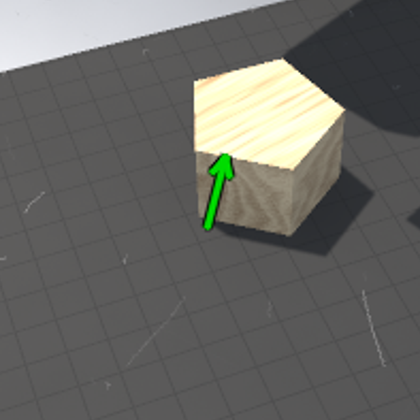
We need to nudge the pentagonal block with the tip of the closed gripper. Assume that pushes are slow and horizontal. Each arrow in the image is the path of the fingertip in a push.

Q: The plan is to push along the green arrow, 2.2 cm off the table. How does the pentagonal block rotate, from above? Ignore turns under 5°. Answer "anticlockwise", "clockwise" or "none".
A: clockwise
